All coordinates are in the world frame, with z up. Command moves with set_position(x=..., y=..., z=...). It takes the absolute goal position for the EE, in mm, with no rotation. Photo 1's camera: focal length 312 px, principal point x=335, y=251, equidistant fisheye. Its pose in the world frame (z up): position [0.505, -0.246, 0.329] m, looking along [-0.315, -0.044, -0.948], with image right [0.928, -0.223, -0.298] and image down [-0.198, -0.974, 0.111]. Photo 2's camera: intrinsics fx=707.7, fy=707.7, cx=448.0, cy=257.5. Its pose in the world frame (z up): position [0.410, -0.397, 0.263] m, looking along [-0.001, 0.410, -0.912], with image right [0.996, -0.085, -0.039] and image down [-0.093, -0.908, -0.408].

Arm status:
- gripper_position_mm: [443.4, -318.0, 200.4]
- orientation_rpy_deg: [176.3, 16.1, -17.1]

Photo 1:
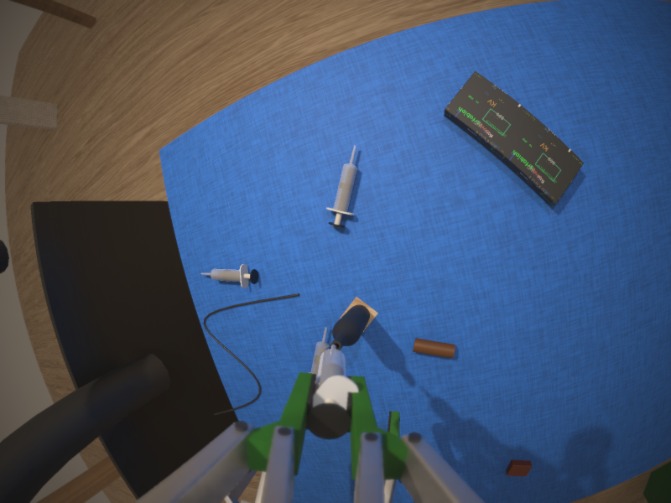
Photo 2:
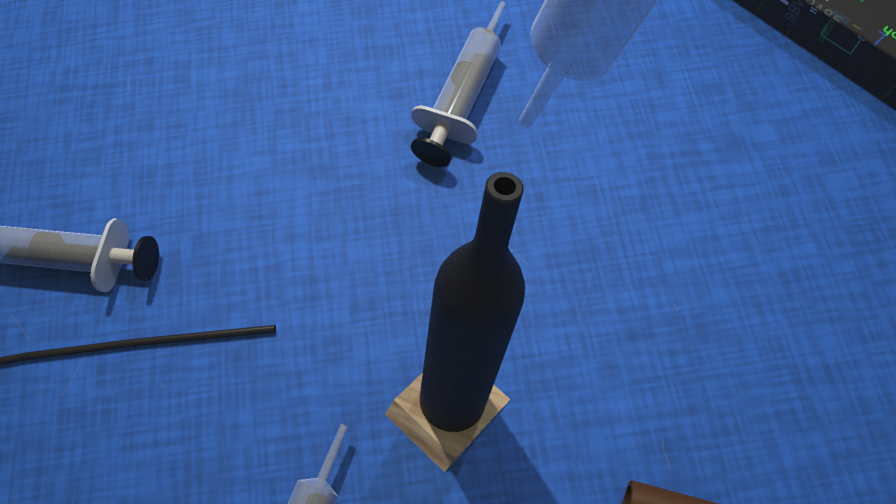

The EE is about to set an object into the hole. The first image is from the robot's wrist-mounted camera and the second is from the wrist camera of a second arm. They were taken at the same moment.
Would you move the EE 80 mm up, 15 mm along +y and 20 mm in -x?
set_position(x=423.4, y=-303.0, z=280.4)
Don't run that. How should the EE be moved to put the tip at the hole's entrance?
set_position(x=439.0, y=-323.7, z=185.7)
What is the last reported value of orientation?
[176.3, 16.1, -17.1]
